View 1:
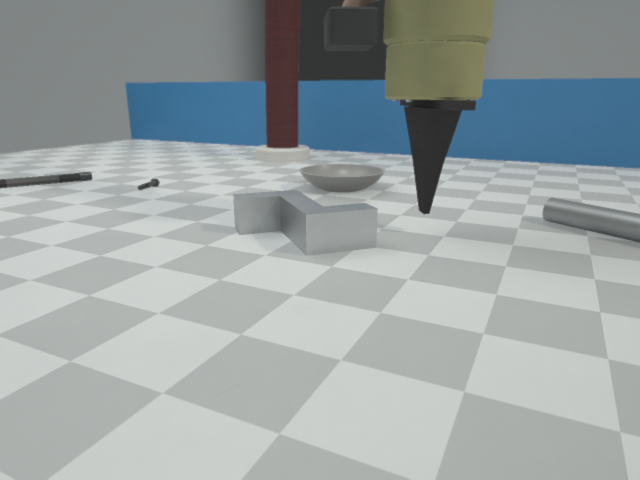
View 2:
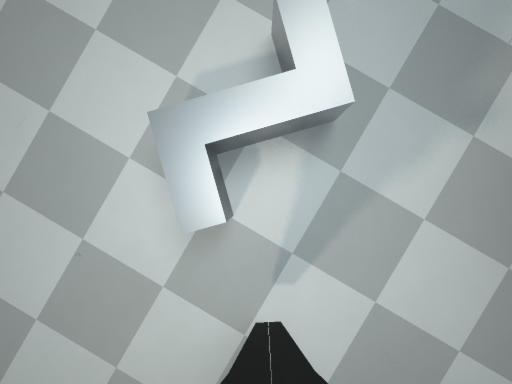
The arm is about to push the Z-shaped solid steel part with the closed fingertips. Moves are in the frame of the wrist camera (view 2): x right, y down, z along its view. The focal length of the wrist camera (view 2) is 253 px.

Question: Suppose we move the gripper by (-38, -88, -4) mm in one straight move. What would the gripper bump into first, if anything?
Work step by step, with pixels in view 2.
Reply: Path of the gripper's tip: (268, 326) to (183, 133)
Height above the table: 16 mm to 20 mm
After 48 mm, a finger hits the Z-shaped solid steel part at (205, 227).
Answer: The Z-shaped solid steel part

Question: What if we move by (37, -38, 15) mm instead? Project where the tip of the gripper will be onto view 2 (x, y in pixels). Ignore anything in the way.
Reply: (338, 237)
